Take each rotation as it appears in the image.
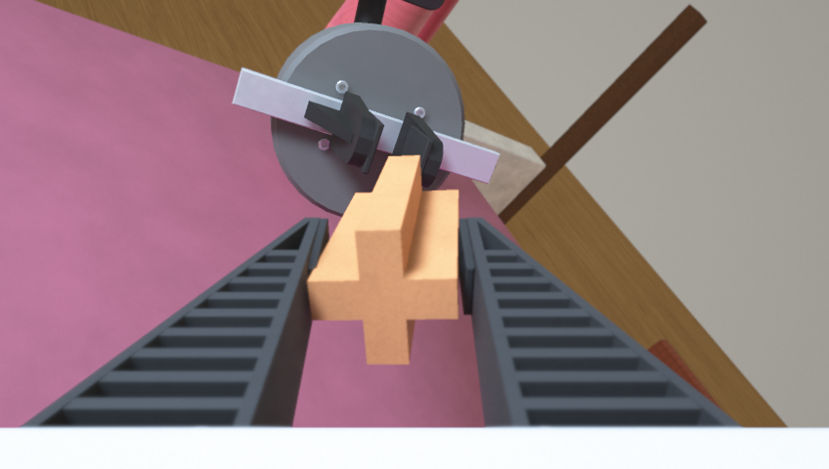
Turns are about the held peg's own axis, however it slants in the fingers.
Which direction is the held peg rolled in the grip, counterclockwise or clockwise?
counterclockwise

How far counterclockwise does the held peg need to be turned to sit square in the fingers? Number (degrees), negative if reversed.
-3
